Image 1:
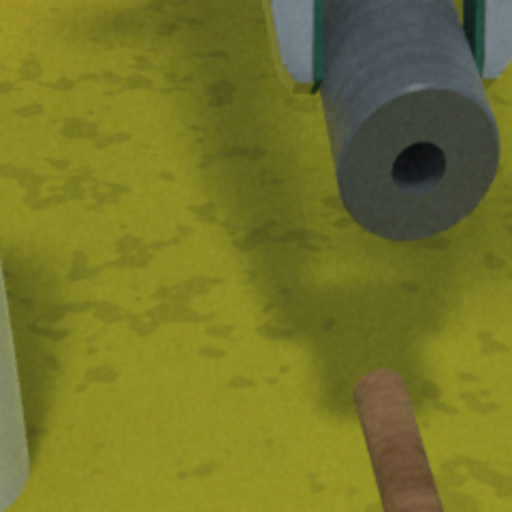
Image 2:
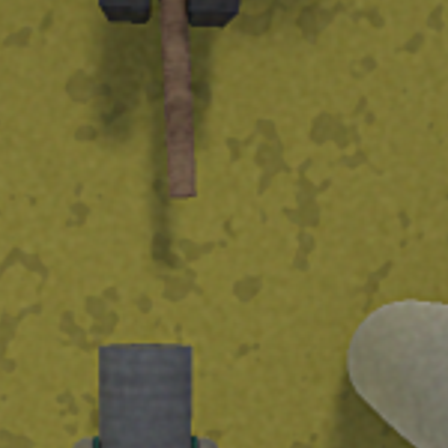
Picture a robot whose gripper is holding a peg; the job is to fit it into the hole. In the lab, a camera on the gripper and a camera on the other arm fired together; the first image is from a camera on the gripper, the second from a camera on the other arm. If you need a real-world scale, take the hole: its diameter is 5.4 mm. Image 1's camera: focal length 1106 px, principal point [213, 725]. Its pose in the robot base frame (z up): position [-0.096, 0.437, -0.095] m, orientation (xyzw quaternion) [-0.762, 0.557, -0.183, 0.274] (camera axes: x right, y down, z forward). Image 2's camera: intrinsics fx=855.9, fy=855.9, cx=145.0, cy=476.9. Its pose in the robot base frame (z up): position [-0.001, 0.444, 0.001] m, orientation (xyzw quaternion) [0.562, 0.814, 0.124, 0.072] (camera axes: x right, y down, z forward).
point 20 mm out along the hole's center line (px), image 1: [452, 291]
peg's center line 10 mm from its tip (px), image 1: [400, 466]
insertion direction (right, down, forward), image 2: [0.00, 0.98, 0.20]
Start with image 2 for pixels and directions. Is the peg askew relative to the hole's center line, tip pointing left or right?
right
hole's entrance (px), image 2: [145, 345]
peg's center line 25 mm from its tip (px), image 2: [175, 41]
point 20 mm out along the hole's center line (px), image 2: [145, 225]
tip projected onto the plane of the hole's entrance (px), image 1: [347, 230]
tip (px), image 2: [182, 196]
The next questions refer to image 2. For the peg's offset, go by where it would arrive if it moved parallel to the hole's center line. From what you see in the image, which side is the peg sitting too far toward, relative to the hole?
The right
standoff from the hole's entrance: 25 mm
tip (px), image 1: [379, 390]
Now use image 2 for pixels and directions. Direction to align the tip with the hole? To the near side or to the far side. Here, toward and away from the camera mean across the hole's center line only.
near side
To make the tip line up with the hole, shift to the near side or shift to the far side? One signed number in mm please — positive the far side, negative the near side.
-7
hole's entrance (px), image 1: [418, 168]
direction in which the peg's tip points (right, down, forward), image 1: [-0.11, -0.83, 0.55]
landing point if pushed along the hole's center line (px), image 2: [181, 343]
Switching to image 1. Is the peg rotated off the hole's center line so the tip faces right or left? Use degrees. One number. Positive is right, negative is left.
-3
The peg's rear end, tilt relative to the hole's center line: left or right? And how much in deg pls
right, 3 deg
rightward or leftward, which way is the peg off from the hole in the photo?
leftward
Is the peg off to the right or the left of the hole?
It's off to the left.
